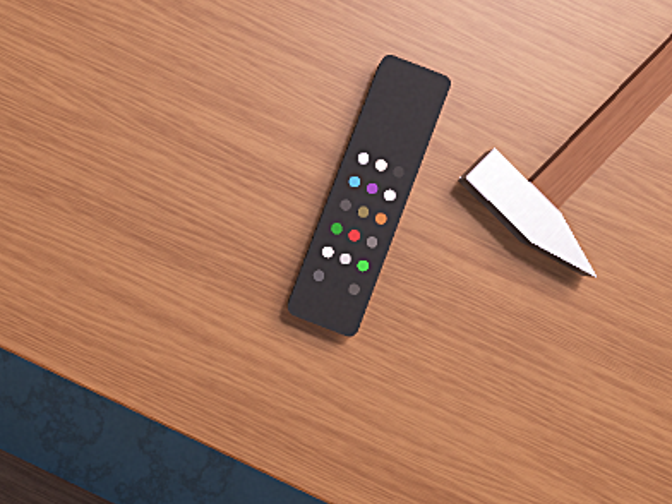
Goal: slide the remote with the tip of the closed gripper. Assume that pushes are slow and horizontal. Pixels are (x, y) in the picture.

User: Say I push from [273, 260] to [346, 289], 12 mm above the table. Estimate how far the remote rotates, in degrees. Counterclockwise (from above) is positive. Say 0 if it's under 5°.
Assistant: 21

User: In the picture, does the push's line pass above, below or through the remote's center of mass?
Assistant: Below it

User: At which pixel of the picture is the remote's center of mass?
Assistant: [368, 195]
